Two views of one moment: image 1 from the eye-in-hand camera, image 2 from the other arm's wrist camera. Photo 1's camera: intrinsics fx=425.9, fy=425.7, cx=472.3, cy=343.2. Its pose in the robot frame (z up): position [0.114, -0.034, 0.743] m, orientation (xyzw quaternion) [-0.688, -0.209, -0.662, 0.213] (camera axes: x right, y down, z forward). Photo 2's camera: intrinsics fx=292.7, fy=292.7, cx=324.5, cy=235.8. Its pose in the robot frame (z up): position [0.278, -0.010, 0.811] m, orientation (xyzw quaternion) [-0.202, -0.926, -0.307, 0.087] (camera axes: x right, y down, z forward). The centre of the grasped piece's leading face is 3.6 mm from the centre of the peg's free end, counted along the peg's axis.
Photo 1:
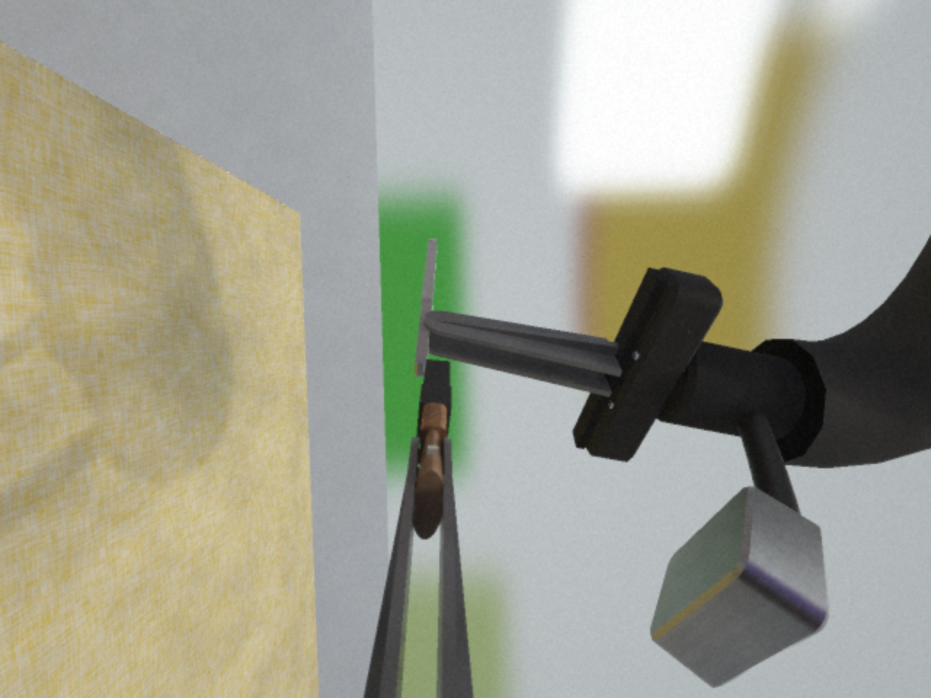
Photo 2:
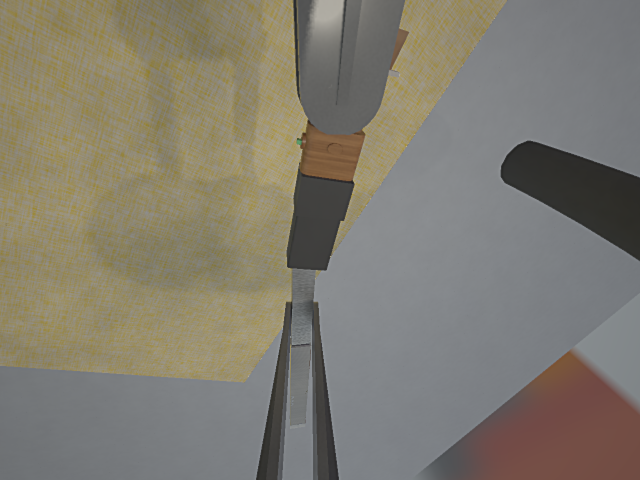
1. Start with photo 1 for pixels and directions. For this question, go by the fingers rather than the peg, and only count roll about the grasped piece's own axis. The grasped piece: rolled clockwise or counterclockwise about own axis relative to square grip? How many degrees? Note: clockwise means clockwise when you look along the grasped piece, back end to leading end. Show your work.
Across its leading end, its midline runs from [424, 374] to [448, 376]
Square in the fingers, that would run from [424, 374] to [448, 375]
So it's rolled about 2° clockwise
=> 2 deg clockwise

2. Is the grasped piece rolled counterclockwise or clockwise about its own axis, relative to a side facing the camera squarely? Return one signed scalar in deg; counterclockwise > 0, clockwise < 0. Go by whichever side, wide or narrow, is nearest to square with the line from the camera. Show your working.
Across its leading end, its midline runs from [424, 374] to [448, 376]
Square to the camera, that would run from [424, 374] to [448, 375]
So it's rolled about 2° clockwise
=> -2

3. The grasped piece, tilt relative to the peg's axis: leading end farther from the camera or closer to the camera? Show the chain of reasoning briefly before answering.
Leading end at [436, 375]
50 mm back along its center line: [432, 441]
If it were straight, that would be at [433, 456]
The difference has a component of 14.0 px closer to the camera
At about 1.98 px/mm, that's 14.0 / 1.98 = 7.1 mm
Its back end leans asin(7.1 / 50) = 8° that way, so its leading end points farther from the camera
=> farther

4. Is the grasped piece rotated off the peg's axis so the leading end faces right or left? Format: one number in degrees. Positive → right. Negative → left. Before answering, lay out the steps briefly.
Leading end at [436, 375]
50 mm back along its center line: [432, 441]
If it were straight, that would be at [433, 456]
The difference has a component of 2.4 px left
At about 2.78 px/mm, that's 2.4 / 2.78 = 0.9 mm
Its back end leans asin(0.9 / 50) = 1° that way, so its leading end points right
=> 1
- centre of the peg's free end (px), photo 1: [420, 369]
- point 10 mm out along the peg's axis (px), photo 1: [419, 382]
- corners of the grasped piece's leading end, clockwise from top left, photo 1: [426, 358], [450, 360], [447, 390], [423, 388]
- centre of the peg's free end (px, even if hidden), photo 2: [304, 255]
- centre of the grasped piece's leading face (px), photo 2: [306, 260]
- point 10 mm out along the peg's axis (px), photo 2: [304, 236]
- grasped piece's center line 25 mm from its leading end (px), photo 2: [318, 207]
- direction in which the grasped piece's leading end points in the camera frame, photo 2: [-0.21, 0.81, 0.55]
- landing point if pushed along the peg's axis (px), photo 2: [305, 267]
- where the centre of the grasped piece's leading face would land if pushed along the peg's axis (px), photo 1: [437, 370]
